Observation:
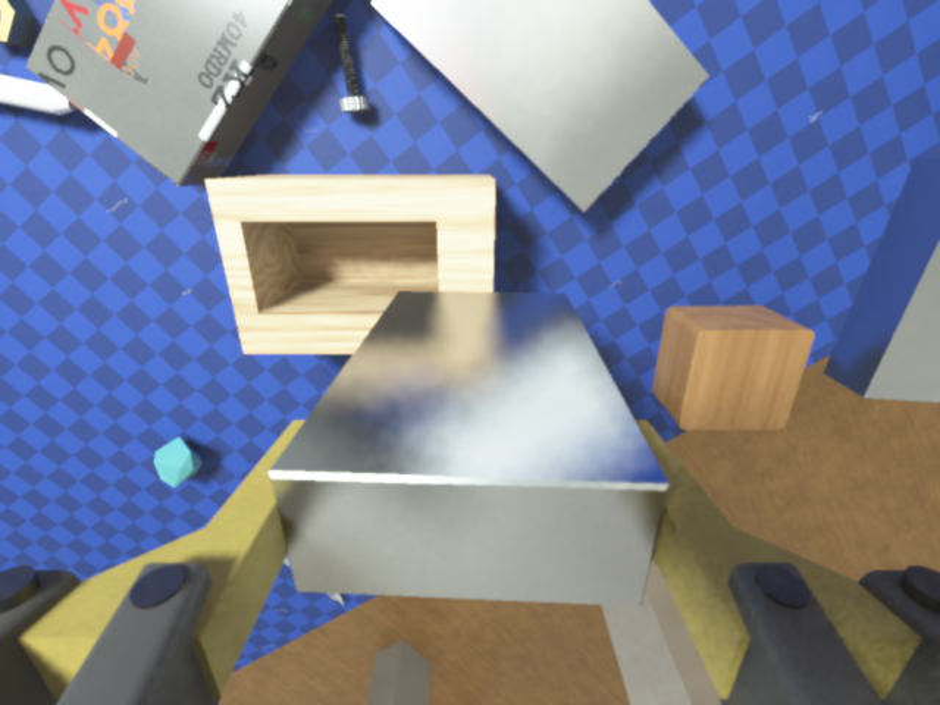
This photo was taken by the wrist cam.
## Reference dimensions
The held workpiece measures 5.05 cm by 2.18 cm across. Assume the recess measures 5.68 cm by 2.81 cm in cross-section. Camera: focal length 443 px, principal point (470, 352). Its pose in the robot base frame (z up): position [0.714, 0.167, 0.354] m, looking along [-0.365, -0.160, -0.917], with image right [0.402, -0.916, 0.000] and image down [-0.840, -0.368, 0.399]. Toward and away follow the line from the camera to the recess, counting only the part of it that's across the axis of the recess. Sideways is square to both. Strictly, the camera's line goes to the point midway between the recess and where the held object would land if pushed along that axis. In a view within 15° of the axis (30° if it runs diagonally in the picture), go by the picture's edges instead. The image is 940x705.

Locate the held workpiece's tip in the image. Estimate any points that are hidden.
(481, 325)

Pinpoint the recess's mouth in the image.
(343, 269)

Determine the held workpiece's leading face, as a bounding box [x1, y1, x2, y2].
[400, 292, 563, 357]

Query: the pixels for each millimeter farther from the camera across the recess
3.2

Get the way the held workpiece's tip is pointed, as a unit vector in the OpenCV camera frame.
[0.05, -0.40, 0.92]

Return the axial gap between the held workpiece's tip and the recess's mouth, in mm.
1.3 mm

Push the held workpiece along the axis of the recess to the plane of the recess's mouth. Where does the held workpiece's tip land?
(480, 323)

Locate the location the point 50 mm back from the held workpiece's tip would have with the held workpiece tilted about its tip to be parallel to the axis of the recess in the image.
(486, 407)

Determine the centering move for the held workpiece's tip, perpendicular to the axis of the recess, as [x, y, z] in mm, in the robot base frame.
[-0.7, 44.8, 0.0]

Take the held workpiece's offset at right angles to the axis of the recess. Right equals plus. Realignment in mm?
-44.8 mm

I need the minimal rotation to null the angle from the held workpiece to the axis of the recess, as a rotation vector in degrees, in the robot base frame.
[3, 1, 0]

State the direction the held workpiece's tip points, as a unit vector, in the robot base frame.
[0.02, -0.04, -1.00]

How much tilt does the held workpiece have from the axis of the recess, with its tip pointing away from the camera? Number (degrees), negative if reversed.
-1

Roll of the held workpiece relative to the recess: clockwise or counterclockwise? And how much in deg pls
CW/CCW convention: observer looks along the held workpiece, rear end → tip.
0°

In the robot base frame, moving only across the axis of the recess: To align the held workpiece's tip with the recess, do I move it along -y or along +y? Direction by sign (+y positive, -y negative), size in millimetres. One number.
44.8

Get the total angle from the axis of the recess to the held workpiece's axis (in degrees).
3°
